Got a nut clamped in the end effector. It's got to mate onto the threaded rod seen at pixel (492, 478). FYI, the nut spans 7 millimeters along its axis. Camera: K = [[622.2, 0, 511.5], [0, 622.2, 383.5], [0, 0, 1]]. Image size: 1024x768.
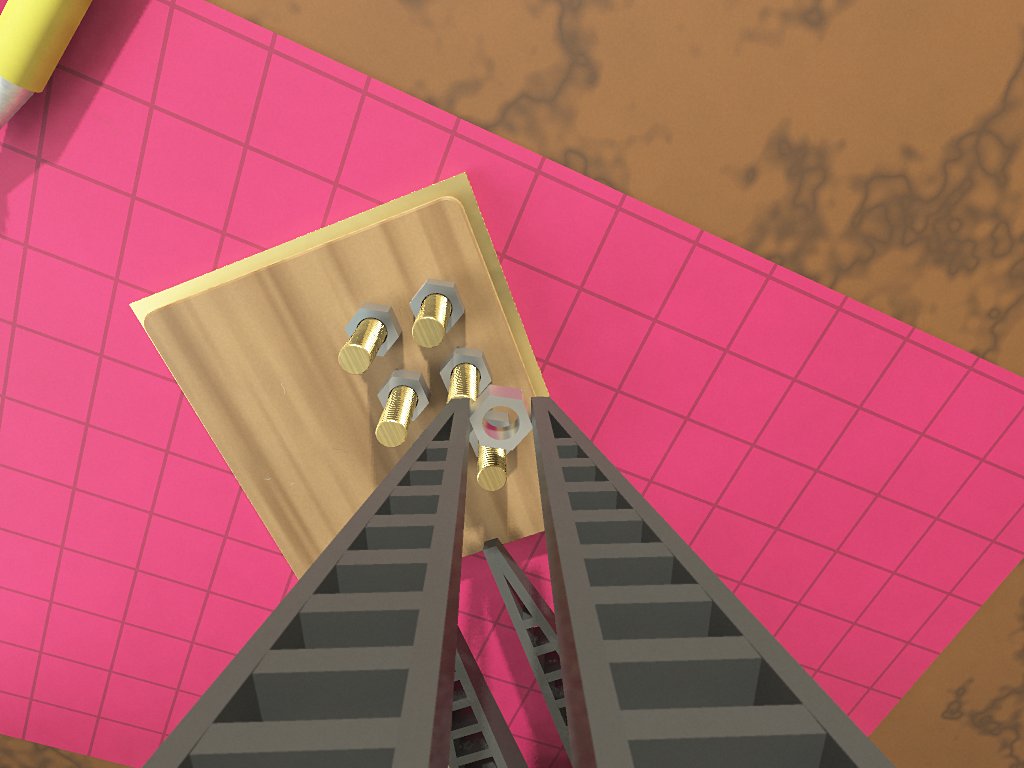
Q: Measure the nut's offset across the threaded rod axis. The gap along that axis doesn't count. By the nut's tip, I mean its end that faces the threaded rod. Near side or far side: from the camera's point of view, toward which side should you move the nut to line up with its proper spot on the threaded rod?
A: Far side
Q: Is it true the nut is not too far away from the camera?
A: Yes
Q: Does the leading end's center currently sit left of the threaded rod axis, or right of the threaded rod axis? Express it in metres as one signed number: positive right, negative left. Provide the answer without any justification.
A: +0.002
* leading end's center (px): x=500, y=411
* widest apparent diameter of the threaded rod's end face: 29 px
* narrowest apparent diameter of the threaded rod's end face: 26 px
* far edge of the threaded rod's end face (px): x=492, y=491
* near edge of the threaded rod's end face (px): x=491, y=465
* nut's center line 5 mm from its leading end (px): x=501, y=419
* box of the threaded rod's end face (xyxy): [477, 465, 506, 491]
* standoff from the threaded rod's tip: 0.007 m
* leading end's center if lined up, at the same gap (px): x=491, y=492
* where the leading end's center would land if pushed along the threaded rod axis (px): x=500, y=400
